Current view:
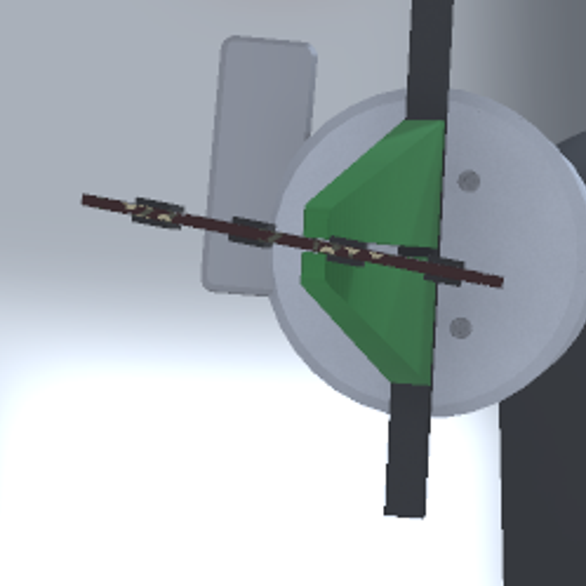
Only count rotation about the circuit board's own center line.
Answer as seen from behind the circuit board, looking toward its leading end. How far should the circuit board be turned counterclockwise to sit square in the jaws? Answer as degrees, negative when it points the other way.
-8.2
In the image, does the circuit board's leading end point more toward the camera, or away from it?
toward
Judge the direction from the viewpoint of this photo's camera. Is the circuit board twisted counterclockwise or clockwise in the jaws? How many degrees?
clockwise, 8.2°
